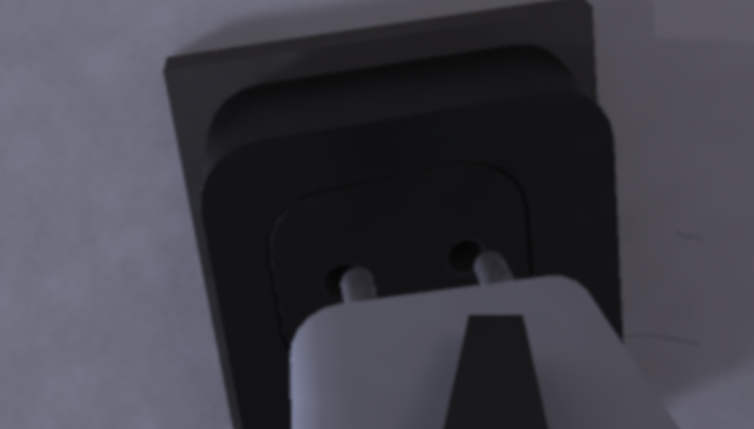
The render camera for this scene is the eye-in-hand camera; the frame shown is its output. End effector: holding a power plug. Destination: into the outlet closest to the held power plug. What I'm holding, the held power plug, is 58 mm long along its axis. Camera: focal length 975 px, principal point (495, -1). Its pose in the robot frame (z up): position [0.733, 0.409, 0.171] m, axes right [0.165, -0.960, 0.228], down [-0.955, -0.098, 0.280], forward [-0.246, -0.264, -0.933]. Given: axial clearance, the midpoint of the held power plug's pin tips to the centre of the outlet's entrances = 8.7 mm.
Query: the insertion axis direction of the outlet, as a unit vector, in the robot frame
[0.00, 0.00, -1.00]

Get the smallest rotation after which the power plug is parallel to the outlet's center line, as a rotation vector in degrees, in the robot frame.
[2, -6, 0]

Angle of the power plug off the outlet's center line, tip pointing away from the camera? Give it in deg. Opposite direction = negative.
6.7

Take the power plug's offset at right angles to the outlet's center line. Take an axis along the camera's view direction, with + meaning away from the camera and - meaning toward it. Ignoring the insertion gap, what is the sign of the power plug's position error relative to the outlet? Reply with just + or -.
-

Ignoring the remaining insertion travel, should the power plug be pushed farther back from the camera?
Yes.

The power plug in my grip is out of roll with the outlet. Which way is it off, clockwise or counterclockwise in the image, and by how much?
Clockwise, by 4.2°.

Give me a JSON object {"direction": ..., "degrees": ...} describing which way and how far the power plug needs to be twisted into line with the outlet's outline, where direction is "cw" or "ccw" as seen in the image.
{"direction": "ccw", "degrees": 4.2}

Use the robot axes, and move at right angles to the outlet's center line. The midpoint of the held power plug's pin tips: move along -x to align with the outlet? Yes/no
yes

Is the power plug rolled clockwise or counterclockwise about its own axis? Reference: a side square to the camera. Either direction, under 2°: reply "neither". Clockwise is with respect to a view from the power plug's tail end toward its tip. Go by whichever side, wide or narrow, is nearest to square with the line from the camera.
clockwise

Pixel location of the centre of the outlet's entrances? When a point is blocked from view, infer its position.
(405, 269)

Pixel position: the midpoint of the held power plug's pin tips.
(423, 272)

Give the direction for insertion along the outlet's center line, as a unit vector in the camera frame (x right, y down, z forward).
[-0.23, -0.28, 0.93]

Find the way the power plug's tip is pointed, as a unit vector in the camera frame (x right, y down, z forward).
[-0.22, -0.17, 0.96]

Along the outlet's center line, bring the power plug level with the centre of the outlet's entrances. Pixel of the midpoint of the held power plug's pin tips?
(414, 241)

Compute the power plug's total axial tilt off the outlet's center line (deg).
6.7
